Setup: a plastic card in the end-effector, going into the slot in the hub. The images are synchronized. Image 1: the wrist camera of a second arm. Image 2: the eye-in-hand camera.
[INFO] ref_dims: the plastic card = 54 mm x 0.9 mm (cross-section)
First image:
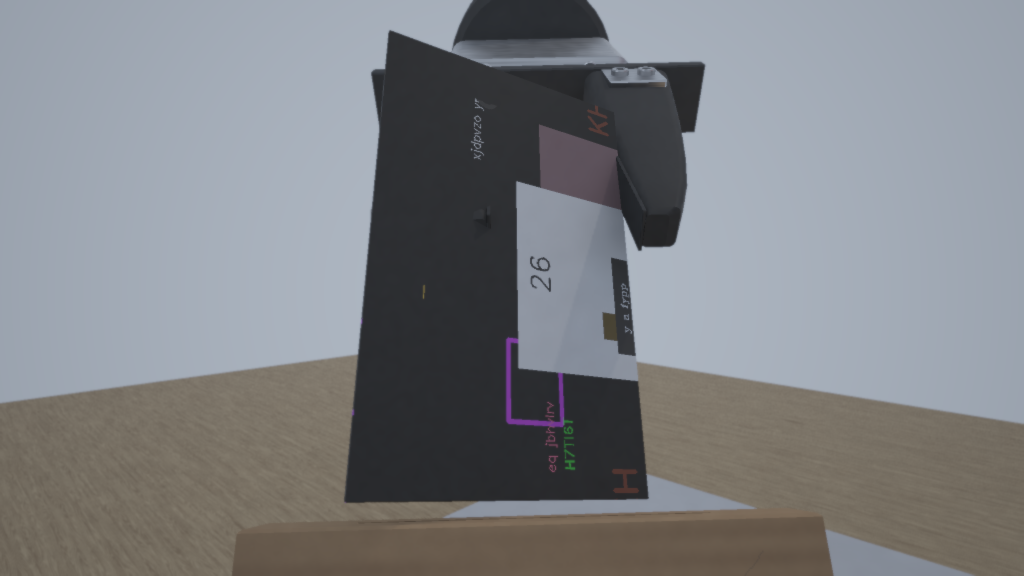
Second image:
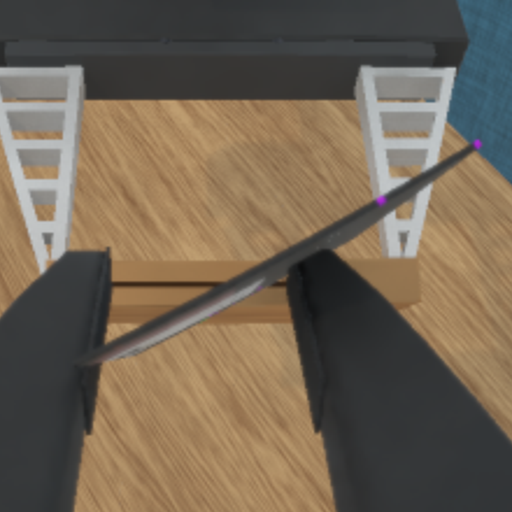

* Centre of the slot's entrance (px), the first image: [534, 517]
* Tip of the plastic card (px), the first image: [515, 501]
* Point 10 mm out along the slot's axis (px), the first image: [531, 450]
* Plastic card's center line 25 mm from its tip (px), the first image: [514, 349]
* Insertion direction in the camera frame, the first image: [0.03, 0.95, -0.30]
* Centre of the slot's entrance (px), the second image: [232, 284]
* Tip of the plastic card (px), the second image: [245, 296]
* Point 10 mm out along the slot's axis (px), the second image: [234, 278]
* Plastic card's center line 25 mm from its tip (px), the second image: [252, 288]
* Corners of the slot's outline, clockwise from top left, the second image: [113, 281], [348, 279], [349, 285], [113, 287]
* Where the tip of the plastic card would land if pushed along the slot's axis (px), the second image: [244, 297]
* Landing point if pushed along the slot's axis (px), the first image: [516, 516]

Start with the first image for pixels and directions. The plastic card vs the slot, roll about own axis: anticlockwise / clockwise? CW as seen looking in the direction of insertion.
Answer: Anticlockwise

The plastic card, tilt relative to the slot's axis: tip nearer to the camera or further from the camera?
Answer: Nearer

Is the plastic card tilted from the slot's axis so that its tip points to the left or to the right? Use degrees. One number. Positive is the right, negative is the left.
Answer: -1

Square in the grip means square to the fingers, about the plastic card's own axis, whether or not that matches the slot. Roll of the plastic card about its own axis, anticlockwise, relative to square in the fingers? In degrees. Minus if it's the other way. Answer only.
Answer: 28

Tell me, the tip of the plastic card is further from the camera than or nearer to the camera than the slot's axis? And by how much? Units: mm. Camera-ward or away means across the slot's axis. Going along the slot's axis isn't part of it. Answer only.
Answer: 2.9 mm further

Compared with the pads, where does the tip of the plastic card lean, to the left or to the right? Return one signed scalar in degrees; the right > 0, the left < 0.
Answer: -1

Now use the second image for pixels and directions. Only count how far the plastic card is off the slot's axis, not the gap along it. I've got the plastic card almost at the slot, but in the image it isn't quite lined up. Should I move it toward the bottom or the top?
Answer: top

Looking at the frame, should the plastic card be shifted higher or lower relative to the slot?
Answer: Higher

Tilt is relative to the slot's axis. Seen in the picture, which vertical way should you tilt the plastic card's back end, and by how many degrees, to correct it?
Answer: Up, 3°
